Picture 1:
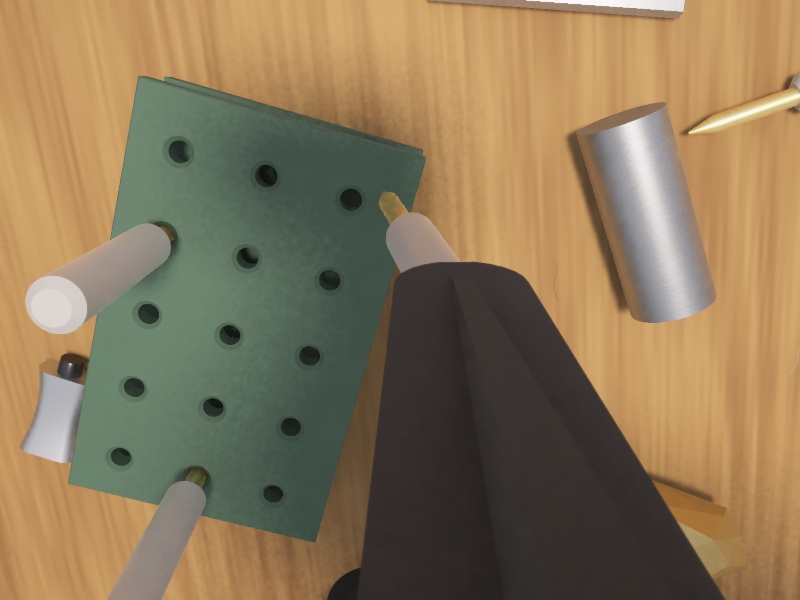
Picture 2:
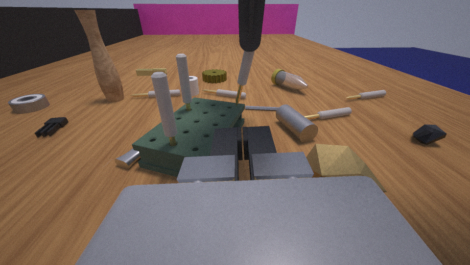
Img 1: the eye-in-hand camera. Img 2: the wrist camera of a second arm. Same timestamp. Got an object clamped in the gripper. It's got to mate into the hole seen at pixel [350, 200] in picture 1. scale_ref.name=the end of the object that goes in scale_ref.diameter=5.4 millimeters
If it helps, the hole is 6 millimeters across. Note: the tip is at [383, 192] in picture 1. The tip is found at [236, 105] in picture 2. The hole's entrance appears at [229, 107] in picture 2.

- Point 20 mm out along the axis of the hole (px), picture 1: [345, 213]
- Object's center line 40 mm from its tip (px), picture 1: [416, 246]
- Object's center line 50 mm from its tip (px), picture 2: [244, 69]
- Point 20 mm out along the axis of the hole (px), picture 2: [229, 92]
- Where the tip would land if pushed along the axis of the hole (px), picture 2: [236, 106]
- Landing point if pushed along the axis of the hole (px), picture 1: [383, 192]
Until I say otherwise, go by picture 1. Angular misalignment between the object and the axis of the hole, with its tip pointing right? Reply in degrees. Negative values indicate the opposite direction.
-11
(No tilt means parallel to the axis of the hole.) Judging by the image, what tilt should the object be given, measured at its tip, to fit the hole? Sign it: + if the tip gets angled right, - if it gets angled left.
11°
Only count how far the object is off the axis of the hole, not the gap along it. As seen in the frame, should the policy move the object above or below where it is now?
Below
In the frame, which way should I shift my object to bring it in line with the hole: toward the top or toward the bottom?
bottom
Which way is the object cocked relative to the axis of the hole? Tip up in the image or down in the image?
Up
